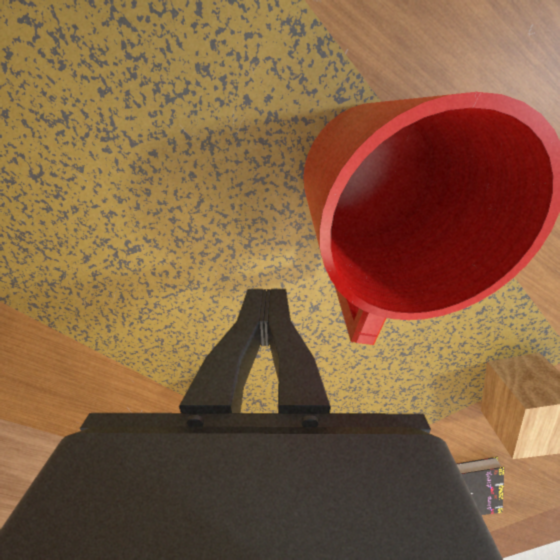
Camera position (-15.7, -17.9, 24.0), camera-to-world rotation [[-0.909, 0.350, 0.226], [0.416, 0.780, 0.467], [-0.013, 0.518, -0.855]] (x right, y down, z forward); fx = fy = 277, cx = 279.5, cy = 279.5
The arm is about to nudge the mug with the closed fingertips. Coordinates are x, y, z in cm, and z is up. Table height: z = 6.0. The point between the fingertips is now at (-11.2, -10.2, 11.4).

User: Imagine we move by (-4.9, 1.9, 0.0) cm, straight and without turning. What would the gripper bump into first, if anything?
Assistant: The mug

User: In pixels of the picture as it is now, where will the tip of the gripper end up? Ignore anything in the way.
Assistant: (363, 295)

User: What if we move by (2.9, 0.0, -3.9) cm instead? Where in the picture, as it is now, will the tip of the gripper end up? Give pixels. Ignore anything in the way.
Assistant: (232, 281)

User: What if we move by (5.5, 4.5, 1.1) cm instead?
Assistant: (220, 391)
